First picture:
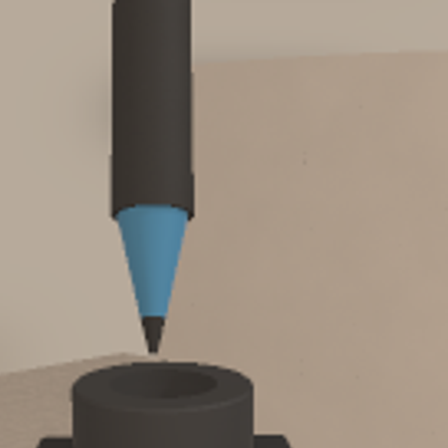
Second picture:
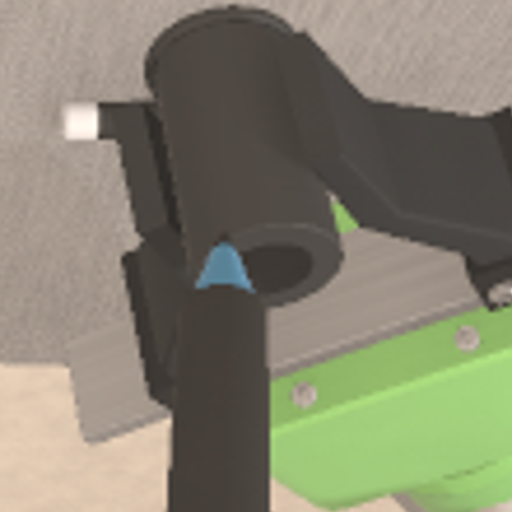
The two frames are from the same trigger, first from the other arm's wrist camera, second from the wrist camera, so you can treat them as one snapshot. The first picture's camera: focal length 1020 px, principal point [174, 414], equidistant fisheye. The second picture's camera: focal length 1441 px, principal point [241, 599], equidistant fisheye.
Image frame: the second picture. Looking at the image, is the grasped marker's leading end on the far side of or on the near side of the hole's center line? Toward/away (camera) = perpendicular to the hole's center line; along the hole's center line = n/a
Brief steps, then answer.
The second picture: leading end at [224, 234], hole at [268, 270]
The first picture: leading end at [153, 353], hole at [162, 383]
Let g be the gap along the axis, d the offset away from the second picture's camera, and s the offset to the right in the second picture
s ≈ -5.2 mm
In the second picture it looks -6.3 mm out along the axis: 0.84 g + 0.54 d + 0.01 s = -6.3
In the first picture it looks 4.1 mm out along the axis: 0.96 g - 0.25 d - 0.08 s = 4.1
Solving: g = 0.6 mm, d = -12.5 mm
=> Near side

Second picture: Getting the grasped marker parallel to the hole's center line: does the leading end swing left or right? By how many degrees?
Left, 7°

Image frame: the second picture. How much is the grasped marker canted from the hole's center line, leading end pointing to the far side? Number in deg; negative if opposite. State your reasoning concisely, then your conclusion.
If it were straight, the grasped marker would be seen about 56° from end-on
It's seen about 34° from end-on
Its tail end leans 56 - 34 = 22° to the near side, so its leading end points to the far side
=> 22

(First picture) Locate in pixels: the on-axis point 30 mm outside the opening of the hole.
[160, 145]

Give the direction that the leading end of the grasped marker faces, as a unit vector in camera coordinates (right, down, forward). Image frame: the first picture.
[0.01, 0.99, -0.11]

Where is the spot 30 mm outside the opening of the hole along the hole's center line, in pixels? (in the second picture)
[305, 445]

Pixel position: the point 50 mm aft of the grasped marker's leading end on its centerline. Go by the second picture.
[219, 475]

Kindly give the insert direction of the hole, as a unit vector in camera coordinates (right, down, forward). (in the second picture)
[-0.17, -0.93, 0.34]

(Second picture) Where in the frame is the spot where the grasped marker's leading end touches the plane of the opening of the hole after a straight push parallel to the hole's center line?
[224, 231]

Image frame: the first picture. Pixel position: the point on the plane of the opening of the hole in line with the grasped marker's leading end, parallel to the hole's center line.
[153, 357]
